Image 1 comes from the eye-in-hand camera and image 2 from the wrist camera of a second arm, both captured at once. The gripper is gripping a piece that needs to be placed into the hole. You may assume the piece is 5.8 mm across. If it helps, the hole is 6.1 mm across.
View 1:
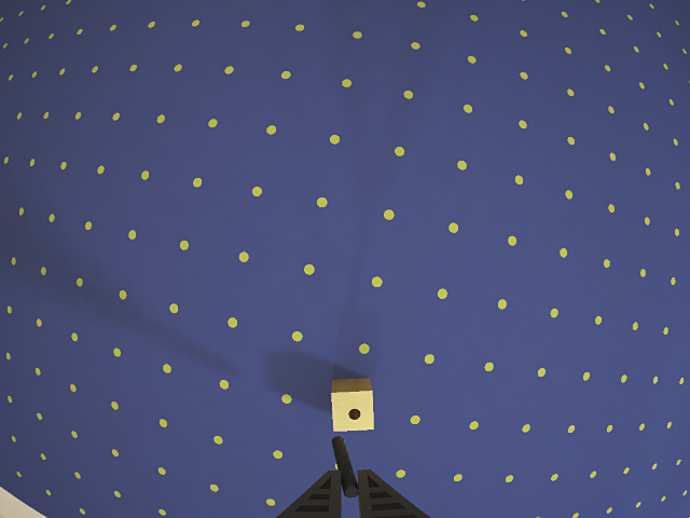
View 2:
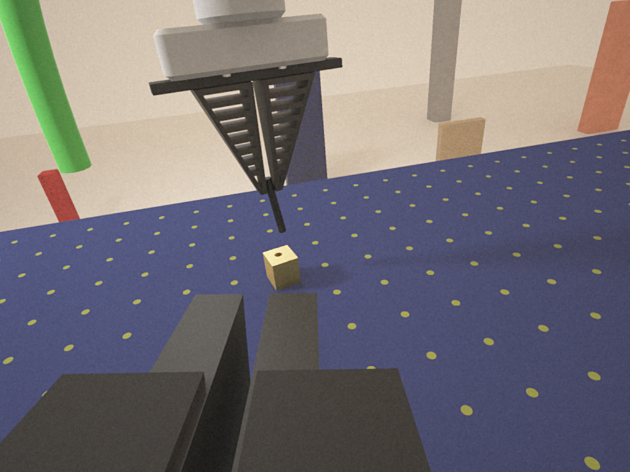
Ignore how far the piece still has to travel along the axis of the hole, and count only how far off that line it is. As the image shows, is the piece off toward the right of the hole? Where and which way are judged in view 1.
No
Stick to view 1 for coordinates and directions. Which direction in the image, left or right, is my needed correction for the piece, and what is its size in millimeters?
Right, 8.2 mm
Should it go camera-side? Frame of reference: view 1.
Yes.
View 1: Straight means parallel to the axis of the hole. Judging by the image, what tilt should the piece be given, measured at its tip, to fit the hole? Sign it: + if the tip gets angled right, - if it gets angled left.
7°
